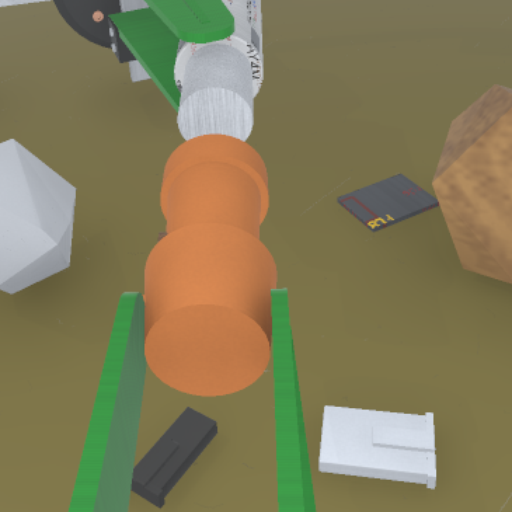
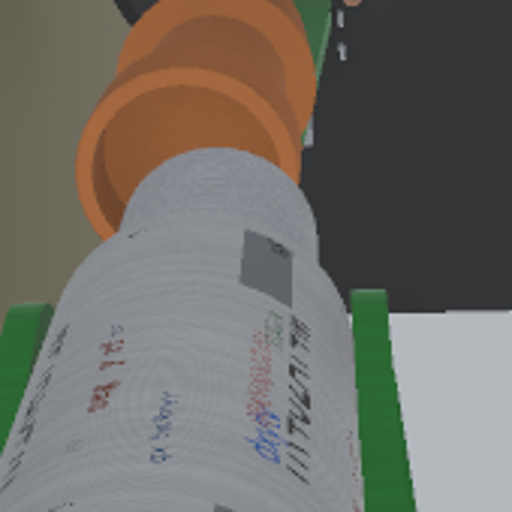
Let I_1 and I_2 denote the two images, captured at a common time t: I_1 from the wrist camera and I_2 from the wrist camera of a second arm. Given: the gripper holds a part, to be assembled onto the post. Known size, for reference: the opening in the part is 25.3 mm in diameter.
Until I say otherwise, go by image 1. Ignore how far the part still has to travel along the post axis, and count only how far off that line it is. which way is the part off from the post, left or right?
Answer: right
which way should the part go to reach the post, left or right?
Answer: left
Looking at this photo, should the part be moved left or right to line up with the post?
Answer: It should be moved left.
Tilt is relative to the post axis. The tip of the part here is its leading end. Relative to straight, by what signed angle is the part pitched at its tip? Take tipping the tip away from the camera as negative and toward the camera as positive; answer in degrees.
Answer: -2°
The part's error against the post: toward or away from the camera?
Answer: Away
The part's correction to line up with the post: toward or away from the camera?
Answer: Toward
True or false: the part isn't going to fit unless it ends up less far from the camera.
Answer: True
